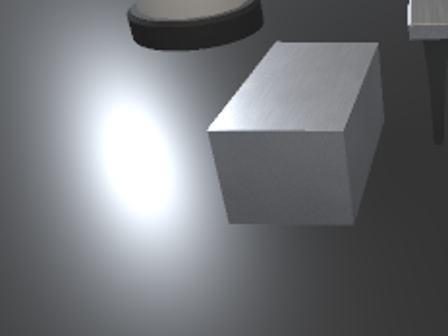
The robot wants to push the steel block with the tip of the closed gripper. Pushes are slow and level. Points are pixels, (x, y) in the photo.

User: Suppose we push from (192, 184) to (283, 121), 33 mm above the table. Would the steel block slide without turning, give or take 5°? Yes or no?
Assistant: Yes
